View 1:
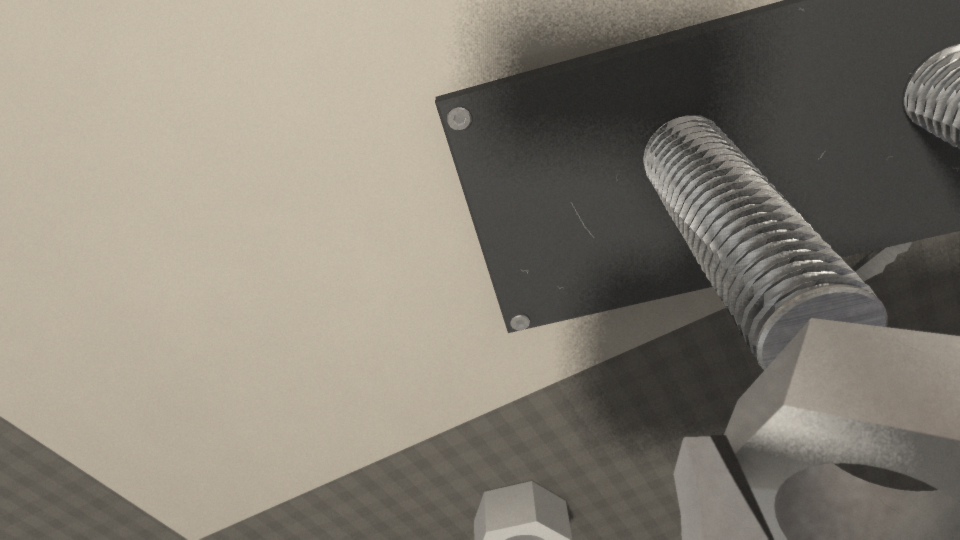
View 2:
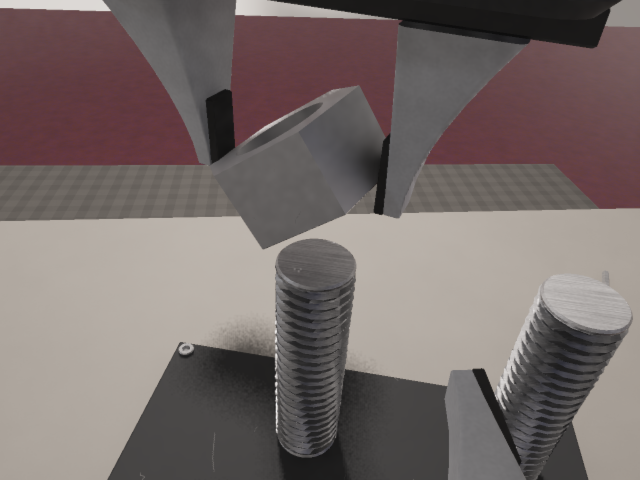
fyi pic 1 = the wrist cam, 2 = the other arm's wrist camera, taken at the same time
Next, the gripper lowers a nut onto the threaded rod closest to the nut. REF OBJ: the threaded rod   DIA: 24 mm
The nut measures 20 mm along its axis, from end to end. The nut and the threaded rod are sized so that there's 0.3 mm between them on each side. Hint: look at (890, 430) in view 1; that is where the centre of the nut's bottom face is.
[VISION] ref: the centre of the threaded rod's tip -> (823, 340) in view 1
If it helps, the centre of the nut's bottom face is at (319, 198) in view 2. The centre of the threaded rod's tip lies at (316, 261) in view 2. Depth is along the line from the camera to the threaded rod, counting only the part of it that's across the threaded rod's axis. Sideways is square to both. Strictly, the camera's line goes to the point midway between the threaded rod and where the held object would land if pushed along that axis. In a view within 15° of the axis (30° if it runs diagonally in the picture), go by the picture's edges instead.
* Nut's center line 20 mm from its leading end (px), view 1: (876, 532)
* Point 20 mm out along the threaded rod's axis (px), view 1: (886, 424)
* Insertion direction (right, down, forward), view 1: [-0.03, -0.56, 0.83]
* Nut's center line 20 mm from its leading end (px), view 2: (279, 130)
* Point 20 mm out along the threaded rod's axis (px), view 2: (319, 201)
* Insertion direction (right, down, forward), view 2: [-0.05, 0.80, 0.60]
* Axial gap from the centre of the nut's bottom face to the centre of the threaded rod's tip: 21.0 mm
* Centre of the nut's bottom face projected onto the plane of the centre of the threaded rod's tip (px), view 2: (316, 261)
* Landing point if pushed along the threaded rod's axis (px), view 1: (823, 340)

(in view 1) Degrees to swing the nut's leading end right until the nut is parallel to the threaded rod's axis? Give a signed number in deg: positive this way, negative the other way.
-27

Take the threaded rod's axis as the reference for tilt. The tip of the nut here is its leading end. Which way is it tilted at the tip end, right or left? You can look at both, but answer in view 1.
right
